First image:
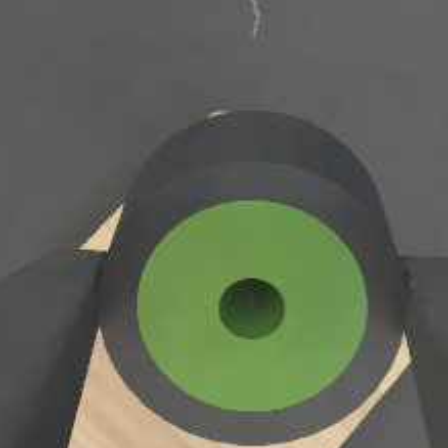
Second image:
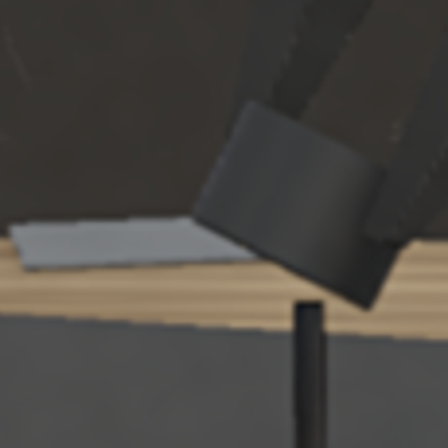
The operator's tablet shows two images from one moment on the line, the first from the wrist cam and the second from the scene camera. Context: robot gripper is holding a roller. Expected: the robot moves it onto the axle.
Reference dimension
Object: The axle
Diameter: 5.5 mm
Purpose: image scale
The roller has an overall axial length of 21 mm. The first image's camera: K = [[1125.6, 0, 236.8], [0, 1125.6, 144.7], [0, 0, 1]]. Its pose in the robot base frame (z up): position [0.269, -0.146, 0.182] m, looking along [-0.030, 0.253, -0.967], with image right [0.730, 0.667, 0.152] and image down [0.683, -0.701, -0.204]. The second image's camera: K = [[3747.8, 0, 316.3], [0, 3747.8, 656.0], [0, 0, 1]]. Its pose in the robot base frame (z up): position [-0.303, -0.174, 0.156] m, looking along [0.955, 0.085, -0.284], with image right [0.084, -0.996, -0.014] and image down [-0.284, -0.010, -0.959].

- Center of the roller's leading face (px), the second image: [279, 267]
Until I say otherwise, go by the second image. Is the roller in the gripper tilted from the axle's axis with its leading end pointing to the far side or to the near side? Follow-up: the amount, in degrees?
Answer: 11 degrees to the near side
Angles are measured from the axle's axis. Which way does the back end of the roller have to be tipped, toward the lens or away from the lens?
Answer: Toward the lens
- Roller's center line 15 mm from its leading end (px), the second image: [322, 181]
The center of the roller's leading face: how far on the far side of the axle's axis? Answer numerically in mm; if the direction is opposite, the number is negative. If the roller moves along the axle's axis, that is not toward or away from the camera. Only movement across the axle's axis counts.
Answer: -10
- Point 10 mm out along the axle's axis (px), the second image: [307, 240]
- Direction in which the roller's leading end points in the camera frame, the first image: [0.02, -0.28, 0.96]
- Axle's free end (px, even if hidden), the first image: [285, 322]
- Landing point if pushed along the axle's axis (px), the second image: [279, 316]
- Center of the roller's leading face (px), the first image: [253, 236]
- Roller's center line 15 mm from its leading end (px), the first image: [252, 286]
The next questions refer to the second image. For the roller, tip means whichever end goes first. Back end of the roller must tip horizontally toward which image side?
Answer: Left
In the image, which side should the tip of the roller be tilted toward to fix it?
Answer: Right
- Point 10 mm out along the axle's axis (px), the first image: [301, 318]
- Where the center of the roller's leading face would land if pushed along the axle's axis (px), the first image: [243, 244]
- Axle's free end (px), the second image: [308, 302]
